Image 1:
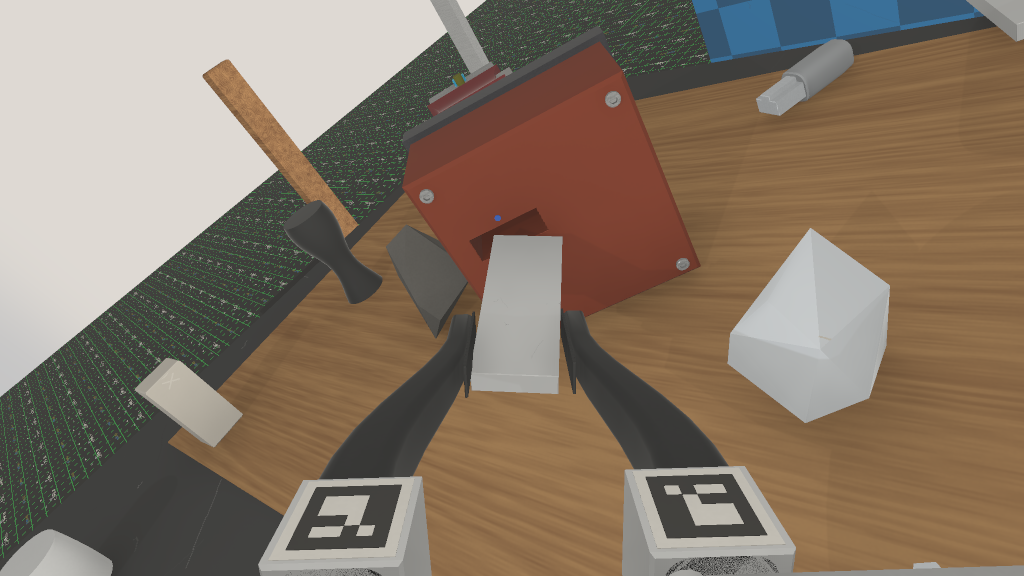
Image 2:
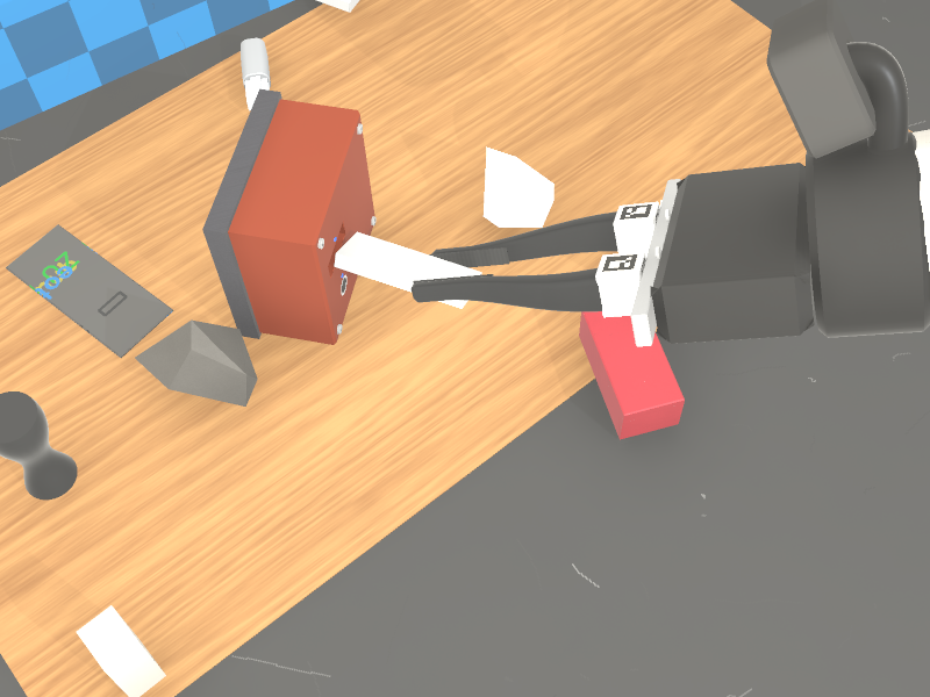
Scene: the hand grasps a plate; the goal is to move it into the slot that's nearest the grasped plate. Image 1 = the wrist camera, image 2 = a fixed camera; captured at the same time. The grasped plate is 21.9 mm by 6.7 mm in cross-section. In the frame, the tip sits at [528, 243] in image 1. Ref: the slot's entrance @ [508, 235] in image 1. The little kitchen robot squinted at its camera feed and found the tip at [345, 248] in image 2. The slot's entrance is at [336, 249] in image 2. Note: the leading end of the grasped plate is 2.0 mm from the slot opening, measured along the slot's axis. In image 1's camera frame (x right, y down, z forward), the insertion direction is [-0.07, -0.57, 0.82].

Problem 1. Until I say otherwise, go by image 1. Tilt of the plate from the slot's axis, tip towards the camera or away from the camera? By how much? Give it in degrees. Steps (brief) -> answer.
Tip at [528, 243]
50 mm back along its center line: [516, 357]
If it were straight, that would be at [545, 344]
The difference has a component of 11.1 px away from the camera
At about 2.93 px/mm, that's 11.1 / 2.93 = 3.8 mm
Its back end leans asin(3.8 / 50) = 4° that way, so its tip points towards the camera
Answer: towards, 4 degrees

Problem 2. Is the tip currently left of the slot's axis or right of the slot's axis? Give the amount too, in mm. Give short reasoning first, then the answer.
Tip at [528, 243], slot at [508, 235]
Gap along the axis ≈ 2.0 mm
Pushed straight in, it lands at [527, 240]
Its miss has a component of 18.0 px right
Scale that way ≈ 3.08 px/mm
Offset = 18.0 / 3.08 = 5.8 mm
Answer: right, 5.8 mm

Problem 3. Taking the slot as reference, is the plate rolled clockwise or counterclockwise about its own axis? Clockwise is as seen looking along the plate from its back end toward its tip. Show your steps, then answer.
Across its tip, its midline runs from [494, 243] to [562, 244]
Matched to the slot, that would run from [498, 254] to [559, 232]
So it's rolled about 26° clockwise
Answer: clockwise

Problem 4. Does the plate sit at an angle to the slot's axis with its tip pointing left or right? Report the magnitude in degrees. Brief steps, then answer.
Tip at [528, 243]
50 mm back along its center line: [516, 357]
If it were straight, that would be at [545, 344]
The difference has a component of 30.2 px left
At about 3.88 px/mm, that's 30.2 / 3.88 = 7.8 mm
Its back end leans asin(7.8 / 50) = 9° that way, so its tip points right
Answer: right, 9 degrees

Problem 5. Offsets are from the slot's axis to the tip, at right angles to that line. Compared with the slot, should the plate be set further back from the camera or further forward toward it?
Further forward

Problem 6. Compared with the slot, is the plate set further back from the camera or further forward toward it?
Further back
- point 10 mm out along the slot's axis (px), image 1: [510, 251]
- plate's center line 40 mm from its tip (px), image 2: [431, 276]
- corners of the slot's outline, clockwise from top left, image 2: [343, 221], [345, 233], [330, 278], [328, 266]
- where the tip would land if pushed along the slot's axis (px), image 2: [341, 248]

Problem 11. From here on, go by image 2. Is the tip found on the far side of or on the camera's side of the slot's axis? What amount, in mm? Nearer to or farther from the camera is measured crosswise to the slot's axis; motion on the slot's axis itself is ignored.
far side, 6.5 mm

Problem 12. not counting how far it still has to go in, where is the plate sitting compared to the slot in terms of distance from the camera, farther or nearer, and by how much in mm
farther, 6.5 mm
